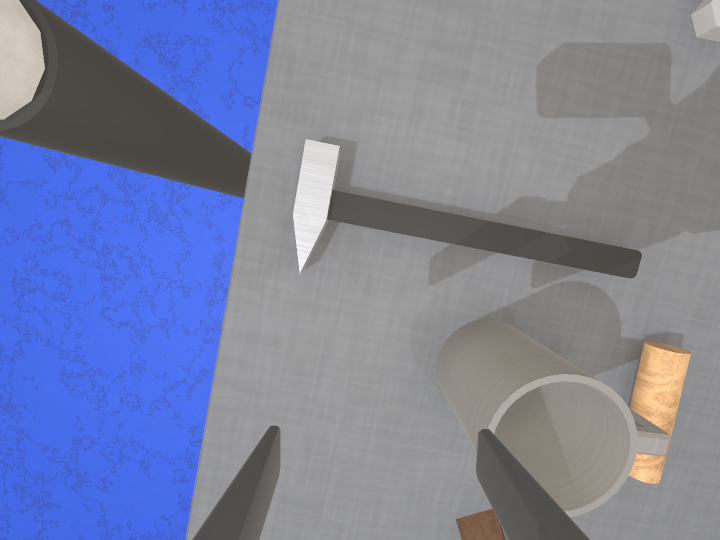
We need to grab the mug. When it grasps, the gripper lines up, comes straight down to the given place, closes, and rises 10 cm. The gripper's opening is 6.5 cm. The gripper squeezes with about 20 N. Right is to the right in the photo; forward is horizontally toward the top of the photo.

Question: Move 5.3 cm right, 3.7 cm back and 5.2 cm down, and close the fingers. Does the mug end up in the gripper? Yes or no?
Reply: Yes
